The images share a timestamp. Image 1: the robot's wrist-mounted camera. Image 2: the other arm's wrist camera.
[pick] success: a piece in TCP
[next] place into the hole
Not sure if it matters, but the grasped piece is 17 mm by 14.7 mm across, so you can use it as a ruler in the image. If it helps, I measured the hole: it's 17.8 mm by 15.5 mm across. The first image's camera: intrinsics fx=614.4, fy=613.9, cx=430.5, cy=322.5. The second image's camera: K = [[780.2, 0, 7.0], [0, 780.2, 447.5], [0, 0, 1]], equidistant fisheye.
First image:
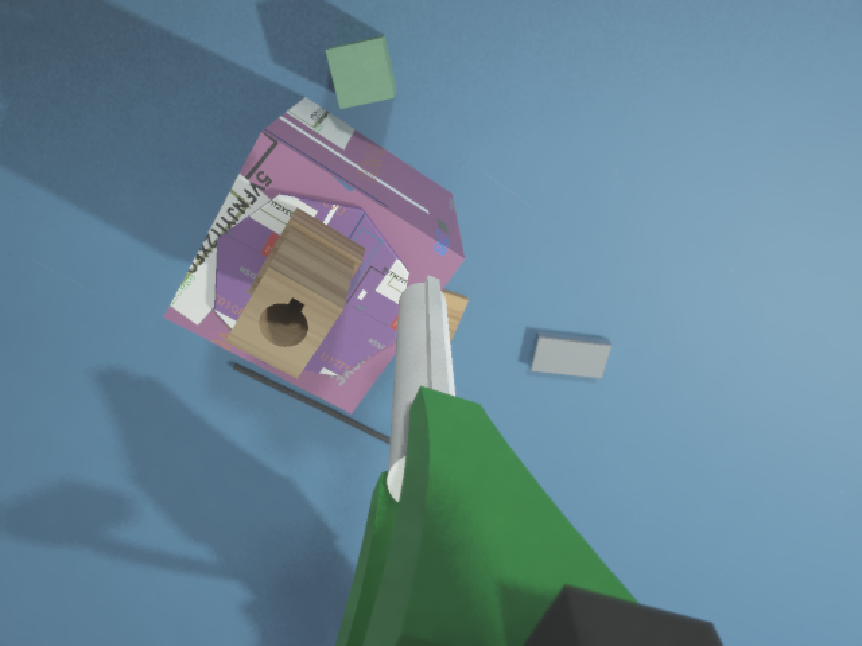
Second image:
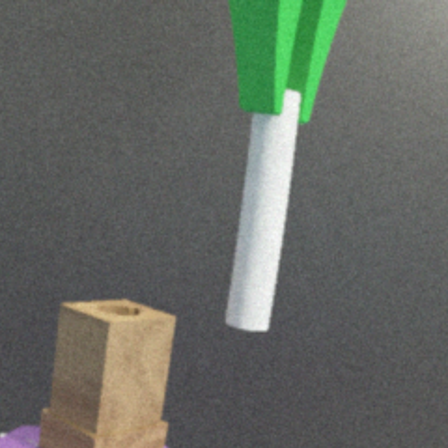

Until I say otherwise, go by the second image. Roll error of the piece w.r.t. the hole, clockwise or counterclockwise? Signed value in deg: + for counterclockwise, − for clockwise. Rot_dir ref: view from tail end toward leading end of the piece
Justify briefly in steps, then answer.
Across its leading end, its midline runs from (227, 319) to (265, 330)
Matched to the hole, that would run from (230, 319) to (262, 330)
So it's rolled about 13° counterclockwise
Final answer: 13
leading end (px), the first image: (422, 304)
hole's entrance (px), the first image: (283, 325)
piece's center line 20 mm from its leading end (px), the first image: (422, 334)
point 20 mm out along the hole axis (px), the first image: (270, 357)
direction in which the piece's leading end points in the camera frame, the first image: [-0.02, -0.45, 0.89]
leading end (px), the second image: (246, 325)
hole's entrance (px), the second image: (118, 310)
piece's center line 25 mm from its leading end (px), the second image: (257, 253)
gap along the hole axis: 1.4 mm
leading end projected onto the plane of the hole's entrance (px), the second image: (245, 328)
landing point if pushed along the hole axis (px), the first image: (422, 302)
